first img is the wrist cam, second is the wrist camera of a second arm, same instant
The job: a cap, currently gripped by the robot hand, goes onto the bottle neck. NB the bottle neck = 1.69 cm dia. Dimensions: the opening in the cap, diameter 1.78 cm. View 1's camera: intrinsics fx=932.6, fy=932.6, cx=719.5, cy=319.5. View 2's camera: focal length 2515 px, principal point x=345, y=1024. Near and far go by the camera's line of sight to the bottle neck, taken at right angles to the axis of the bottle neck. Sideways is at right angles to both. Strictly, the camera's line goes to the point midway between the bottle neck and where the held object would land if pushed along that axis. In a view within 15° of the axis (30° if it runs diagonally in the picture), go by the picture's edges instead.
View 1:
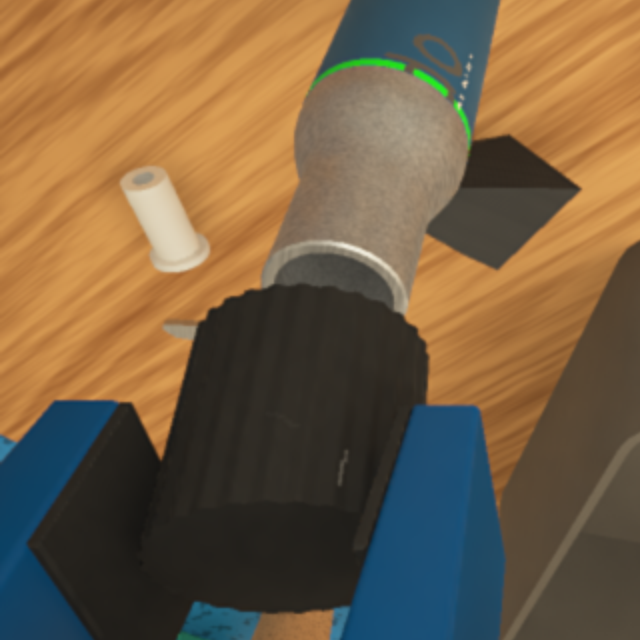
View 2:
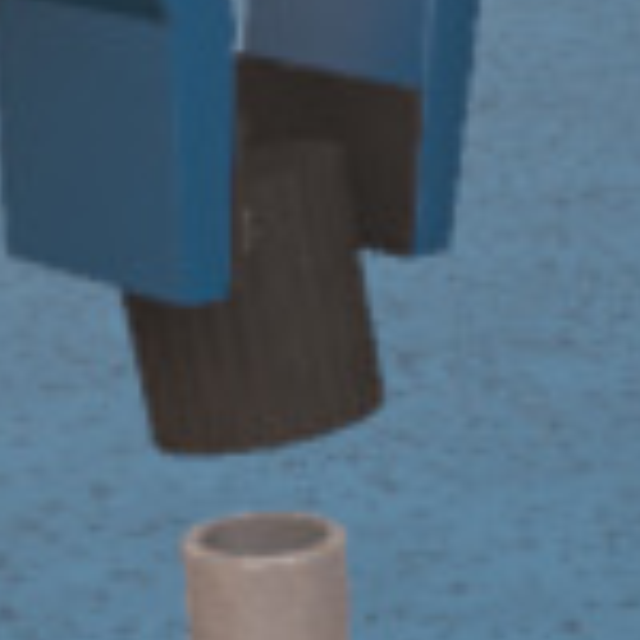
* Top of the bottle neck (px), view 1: x=334, y=296
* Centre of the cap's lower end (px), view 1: x=316, y=355
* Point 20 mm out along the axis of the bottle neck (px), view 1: x=293, y=424
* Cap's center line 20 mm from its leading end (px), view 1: x=290, y=520
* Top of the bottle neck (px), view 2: x=263, y=535
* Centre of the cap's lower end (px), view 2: x=268, y=420
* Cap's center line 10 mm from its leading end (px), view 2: x=249, y=320
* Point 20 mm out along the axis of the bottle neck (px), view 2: x=252, y=340
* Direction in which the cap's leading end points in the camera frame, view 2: [0.18, 0.87, 0.46]
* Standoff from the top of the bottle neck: 12.8 mm
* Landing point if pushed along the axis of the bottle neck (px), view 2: x=275, y=544
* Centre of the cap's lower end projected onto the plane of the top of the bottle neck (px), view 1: x=341, y=277
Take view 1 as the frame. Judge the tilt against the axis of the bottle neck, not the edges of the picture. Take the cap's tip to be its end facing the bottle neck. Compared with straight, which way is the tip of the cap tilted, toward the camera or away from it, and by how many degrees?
Toward the camera, 4°
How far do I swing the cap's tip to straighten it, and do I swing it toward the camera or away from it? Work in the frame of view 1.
4°, away from the camera
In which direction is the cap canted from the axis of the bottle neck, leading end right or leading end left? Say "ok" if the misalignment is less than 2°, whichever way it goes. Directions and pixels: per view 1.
Left
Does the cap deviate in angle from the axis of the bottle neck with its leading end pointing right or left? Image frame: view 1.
Left
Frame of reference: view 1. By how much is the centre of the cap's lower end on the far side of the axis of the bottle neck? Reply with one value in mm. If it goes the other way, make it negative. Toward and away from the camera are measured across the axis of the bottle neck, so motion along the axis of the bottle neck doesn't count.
-3.4
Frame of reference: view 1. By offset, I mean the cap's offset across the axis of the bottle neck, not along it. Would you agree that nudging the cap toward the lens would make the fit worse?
Yes
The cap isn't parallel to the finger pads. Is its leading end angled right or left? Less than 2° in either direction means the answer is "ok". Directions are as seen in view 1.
Left
